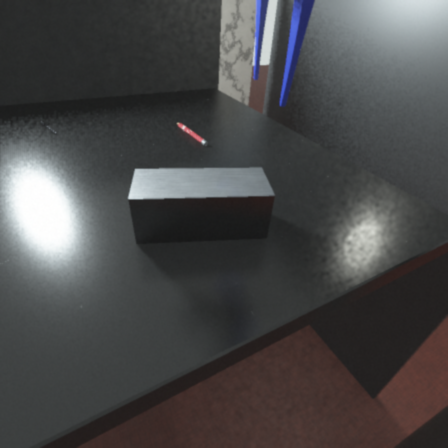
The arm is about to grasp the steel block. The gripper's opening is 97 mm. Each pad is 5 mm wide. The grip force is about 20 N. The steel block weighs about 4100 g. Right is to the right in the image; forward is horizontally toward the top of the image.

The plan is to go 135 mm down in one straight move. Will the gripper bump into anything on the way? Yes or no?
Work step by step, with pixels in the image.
Path of the gripper's tip: (267, 91) to (252, 200)
Height above the table: 143 mm to 9 mm
After 85 mm, a finger hits the steel block at (267, 188).
Answer: Yes
